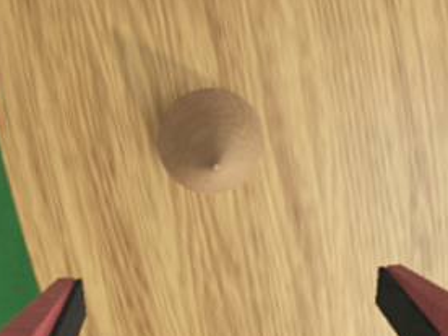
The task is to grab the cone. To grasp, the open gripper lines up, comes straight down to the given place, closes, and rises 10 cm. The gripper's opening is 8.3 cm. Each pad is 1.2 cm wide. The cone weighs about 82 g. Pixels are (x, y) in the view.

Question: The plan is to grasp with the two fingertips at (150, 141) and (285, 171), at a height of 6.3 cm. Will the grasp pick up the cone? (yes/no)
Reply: yes
